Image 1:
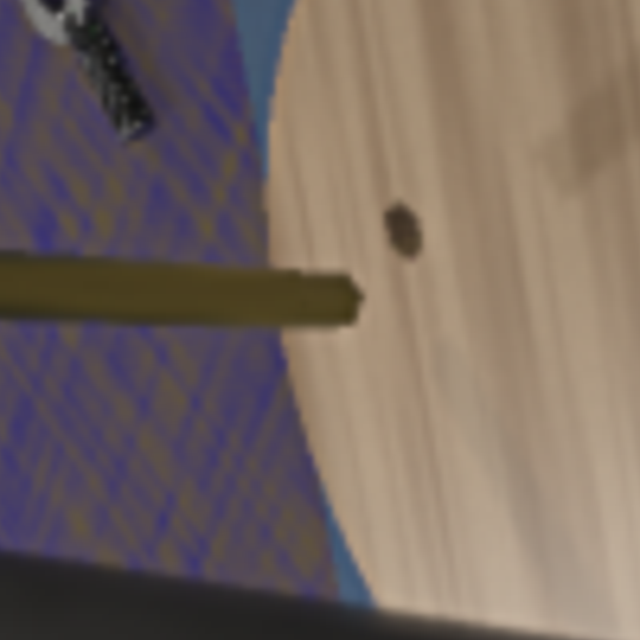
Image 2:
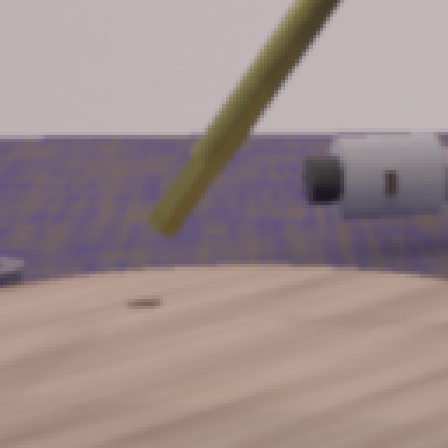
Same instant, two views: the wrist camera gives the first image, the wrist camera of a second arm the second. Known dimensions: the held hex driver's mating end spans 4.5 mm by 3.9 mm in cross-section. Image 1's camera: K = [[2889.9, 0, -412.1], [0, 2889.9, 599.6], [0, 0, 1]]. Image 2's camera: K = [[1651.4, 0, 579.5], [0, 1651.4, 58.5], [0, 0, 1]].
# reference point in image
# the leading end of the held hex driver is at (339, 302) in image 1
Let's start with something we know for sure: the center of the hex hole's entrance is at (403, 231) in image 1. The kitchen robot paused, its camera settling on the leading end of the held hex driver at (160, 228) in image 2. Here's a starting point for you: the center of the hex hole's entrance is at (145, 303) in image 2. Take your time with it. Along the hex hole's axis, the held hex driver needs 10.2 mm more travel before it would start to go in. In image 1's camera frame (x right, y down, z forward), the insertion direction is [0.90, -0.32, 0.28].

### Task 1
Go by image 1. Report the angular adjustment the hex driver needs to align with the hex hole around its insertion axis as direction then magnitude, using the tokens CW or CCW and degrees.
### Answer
CCW 18
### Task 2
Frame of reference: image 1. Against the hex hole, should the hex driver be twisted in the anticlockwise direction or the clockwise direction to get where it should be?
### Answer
anticlockwise
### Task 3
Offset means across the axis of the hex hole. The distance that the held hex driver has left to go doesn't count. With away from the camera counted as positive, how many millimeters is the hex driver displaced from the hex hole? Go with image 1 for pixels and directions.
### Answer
-4.5 mm
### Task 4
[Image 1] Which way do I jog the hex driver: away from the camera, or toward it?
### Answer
away
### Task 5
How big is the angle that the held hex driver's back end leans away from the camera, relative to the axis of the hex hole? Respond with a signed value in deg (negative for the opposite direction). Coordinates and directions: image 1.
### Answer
-33
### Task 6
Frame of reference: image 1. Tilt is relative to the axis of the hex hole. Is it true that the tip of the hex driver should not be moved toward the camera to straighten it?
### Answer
No
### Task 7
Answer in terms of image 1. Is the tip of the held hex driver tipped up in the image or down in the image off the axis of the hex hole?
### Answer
Down
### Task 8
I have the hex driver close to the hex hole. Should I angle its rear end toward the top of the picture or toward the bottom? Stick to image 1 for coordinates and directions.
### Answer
Bottom
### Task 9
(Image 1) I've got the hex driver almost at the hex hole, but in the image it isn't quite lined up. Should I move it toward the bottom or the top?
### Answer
top
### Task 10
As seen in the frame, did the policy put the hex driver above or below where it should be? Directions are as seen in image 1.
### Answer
Below
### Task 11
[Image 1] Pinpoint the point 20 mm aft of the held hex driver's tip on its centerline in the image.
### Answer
(205, 295)
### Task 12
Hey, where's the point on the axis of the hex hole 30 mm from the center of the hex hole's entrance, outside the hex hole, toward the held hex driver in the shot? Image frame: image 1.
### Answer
(70, 348)
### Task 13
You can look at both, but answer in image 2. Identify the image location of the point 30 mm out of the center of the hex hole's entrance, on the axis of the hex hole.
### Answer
(142, 56)
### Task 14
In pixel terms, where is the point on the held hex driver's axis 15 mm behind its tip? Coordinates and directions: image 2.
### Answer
(231, 125)
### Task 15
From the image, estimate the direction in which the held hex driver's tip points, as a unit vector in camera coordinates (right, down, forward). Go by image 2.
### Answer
[-0.58, 0.81, 0.09]
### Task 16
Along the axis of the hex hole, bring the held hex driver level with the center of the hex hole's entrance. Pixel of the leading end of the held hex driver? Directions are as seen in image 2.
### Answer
(161, 313)
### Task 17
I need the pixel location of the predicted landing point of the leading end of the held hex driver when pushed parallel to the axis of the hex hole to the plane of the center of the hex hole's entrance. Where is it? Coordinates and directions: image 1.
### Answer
(450, 262)
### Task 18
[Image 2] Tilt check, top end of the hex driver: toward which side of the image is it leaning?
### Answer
Right
